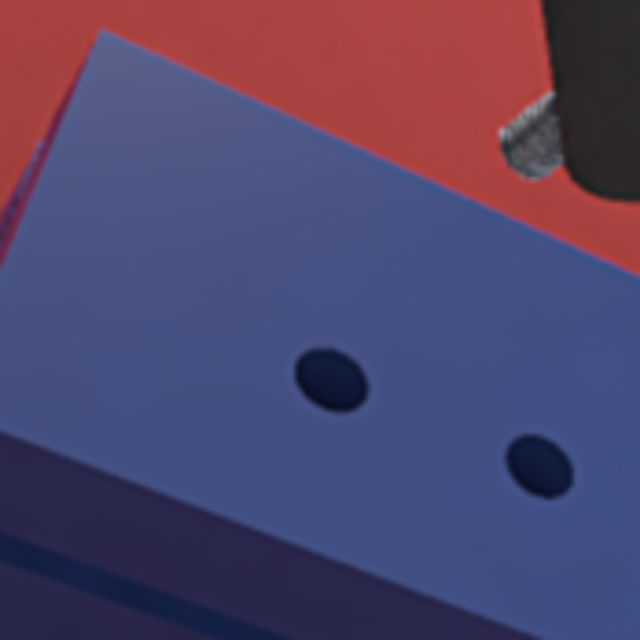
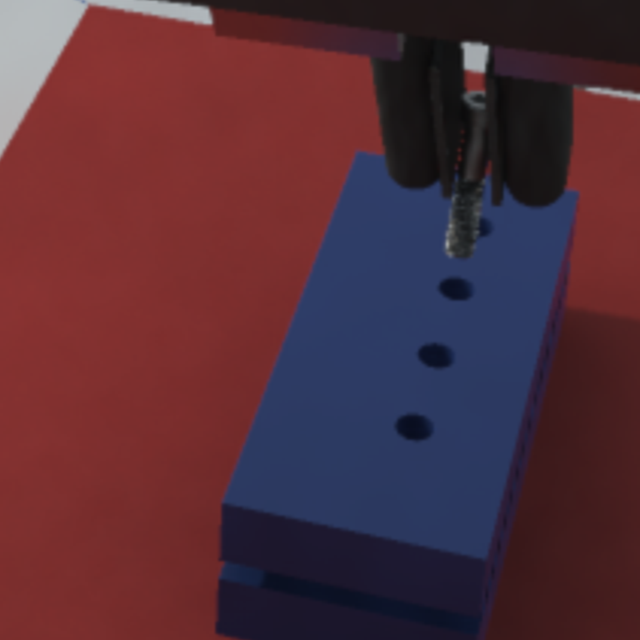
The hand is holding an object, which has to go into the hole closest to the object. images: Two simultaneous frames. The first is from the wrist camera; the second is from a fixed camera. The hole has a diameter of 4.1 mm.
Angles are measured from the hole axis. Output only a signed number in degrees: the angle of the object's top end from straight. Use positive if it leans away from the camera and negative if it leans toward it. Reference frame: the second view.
11

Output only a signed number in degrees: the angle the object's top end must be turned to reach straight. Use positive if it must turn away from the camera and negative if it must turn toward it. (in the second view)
-11

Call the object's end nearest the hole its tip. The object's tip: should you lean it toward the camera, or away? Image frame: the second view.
away

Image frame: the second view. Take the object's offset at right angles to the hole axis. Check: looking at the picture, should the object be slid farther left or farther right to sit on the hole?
Farther left

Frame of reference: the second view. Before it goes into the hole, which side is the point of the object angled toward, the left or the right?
It's angled toward the left.
